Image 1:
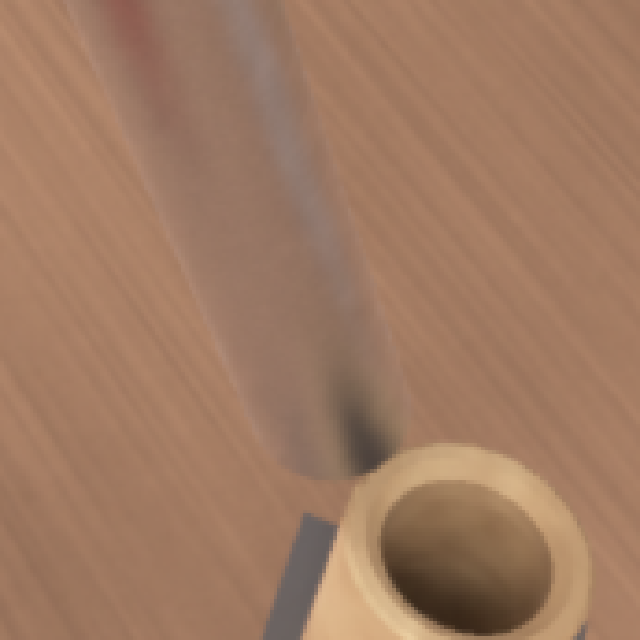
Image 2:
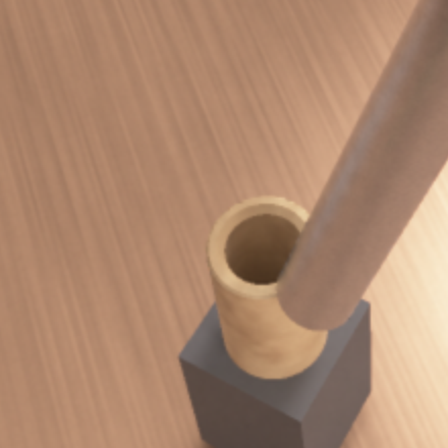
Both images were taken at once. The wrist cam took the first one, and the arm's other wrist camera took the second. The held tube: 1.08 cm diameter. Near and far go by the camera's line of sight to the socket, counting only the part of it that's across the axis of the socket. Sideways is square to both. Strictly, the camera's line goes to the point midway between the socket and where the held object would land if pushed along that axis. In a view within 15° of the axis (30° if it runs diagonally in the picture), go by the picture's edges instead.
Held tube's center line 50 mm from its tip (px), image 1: [180, 15]
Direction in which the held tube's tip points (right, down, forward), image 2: [-0.28, 0.61, 0.74]
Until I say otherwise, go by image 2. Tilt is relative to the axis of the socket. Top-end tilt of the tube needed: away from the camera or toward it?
The top end needs tilting 3° away from the camera.
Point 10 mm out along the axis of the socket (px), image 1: [497, 485]
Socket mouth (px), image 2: [263, 245]
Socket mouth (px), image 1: [468, 549]
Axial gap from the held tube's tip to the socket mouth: 4 mm
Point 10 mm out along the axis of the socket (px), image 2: [258, 207]
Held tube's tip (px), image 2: [316, 292]
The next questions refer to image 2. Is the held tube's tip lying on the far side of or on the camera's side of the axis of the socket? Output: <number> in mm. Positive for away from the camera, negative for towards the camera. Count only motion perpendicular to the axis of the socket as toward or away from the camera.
-10
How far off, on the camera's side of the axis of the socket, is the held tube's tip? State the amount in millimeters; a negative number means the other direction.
10
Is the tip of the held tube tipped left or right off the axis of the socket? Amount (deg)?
Left, 16 degrees
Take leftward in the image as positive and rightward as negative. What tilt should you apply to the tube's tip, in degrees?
-16°
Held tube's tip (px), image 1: [329, 407]
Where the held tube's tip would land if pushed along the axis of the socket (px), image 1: [321, 431]
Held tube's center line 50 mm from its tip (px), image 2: [437, 77]
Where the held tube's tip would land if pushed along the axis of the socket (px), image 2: [317, 305]
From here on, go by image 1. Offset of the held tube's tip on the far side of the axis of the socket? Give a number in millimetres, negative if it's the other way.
4
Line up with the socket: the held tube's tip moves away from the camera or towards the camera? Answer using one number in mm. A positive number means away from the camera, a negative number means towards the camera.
-4
